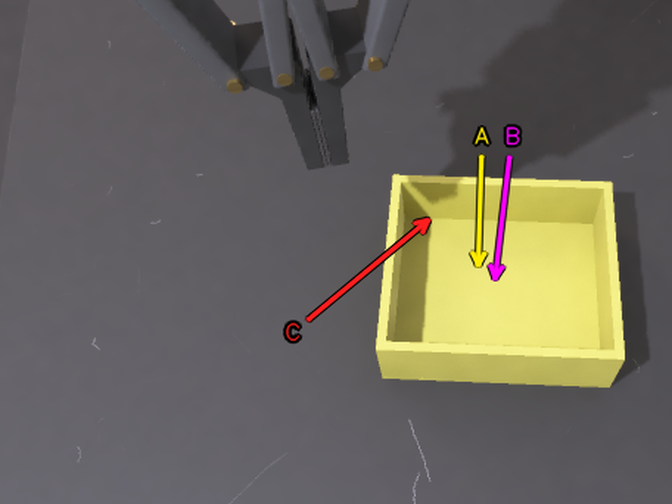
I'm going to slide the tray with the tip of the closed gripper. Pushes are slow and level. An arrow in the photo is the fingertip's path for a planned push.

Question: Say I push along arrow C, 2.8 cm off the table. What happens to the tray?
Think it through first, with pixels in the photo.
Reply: The push goes from (308, 319) to (428, 220).
In the photo, it goes mostly right.
The center of mass is at (498, 283). Projected to the push's height, it's at (500, 266).
The push's line passes above the center of mass.
Pushing right, above the center of mass, turns it clockwise.
Answer: It slides, and turns clockwise by about 20° (seen from above).
